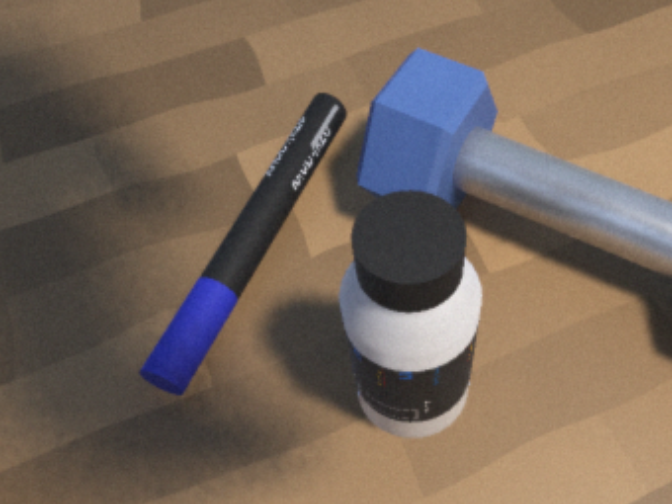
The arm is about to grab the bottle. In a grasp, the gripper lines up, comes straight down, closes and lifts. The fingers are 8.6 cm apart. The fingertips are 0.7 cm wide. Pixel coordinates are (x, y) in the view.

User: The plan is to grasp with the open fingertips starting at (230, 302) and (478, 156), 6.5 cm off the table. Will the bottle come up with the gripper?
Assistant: No
